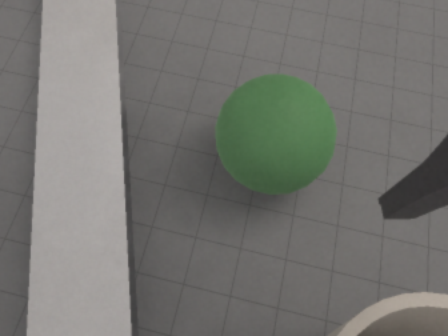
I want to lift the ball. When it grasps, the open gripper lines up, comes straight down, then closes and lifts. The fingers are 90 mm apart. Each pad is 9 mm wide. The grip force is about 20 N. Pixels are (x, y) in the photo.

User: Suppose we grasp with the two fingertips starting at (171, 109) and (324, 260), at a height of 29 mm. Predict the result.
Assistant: A finger catches its edge, and pushes it aside.
